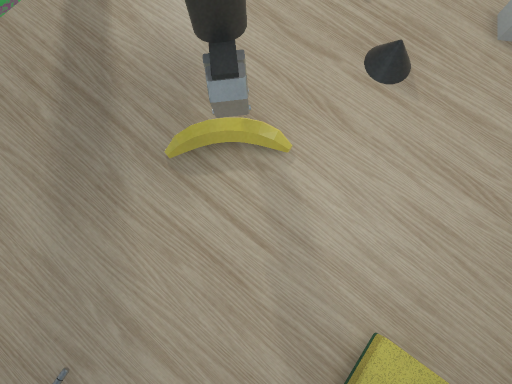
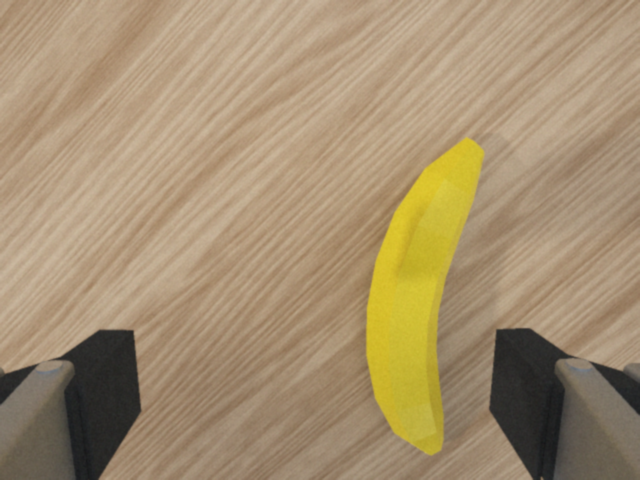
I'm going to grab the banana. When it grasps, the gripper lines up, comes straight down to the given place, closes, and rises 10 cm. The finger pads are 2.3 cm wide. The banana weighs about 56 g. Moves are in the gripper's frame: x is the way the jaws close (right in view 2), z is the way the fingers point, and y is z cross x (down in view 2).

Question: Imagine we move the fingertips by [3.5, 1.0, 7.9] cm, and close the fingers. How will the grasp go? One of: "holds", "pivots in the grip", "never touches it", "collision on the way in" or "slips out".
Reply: holds
